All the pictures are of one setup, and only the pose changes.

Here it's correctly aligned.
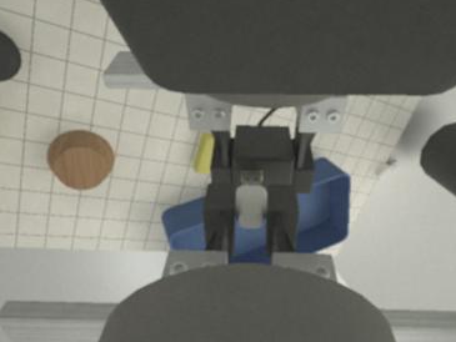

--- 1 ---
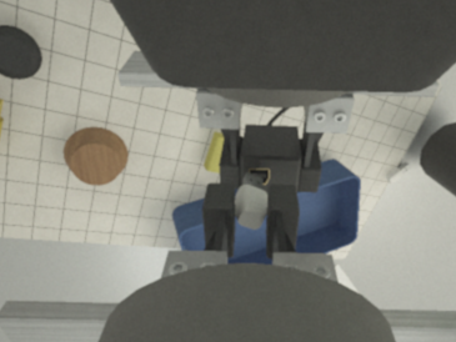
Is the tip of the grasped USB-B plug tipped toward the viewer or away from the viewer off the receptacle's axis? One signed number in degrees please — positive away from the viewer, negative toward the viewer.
3
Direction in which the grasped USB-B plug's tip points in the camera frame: [0.02, -0.55, 0.84]

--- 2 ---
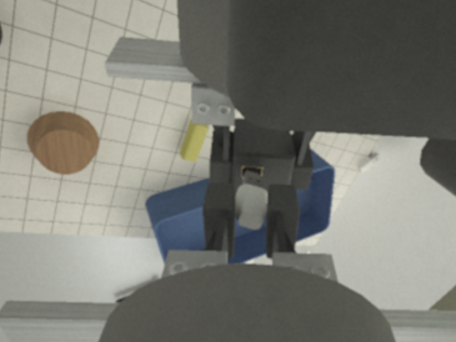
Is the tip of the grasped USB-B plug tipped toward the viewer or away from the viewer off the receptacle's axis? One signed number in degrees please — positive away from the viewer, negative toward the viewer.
3
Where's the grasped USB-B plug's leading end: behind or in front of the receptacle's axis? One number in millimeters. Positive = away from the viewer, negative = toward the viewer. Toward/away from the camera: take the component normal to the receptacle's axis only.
2
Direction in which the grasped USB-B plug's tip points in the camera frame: [0.02, -0.59, 0.81]

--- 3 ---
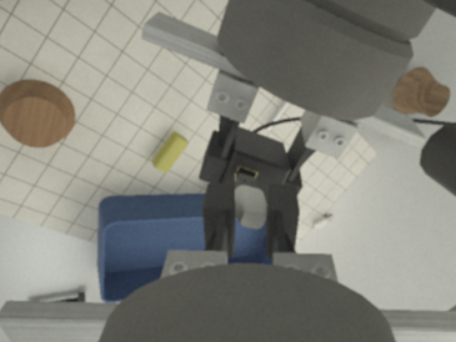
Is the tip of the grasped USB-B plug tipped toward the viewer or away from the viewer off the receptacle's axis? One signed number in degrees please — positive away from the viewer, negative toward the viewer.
-3
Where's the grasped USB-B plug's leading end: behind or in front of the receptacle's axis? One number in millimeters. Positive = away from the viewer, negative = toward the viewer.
1
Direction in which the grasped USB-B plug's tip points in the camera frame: [-0.14, -0.54, 0.83]

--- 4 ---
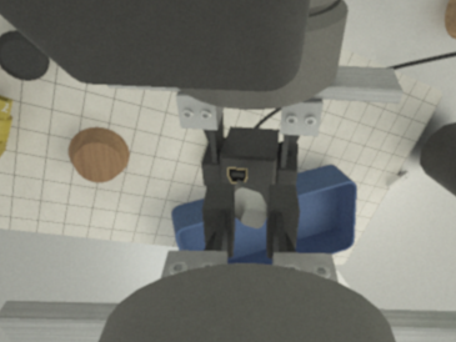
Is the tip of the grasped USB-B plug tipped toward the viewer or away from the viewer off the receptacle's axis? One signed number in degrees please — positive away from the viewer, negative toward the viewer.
15
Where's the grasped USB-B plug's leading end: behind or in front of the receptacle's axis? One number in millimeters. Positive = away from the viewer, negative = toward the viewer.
-2
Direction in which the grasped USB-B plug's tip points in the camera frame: [-0.17, -0.39, 0.90]

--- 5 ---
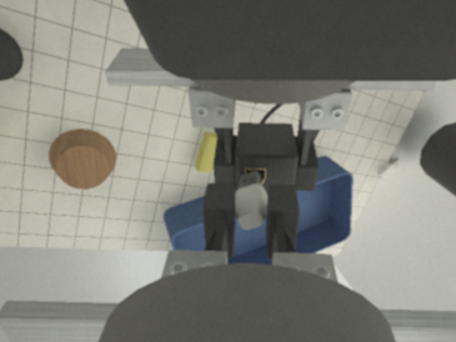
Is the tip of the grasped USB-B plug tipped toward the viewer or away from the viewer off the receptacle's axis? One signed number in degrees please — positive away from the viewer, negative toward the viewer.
0
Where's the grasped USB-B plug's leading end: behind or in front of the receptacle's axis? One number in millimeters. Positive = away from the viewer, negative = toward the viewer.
1
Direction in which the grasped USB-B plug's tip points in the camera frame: [0.02, -0.59, 0.81]
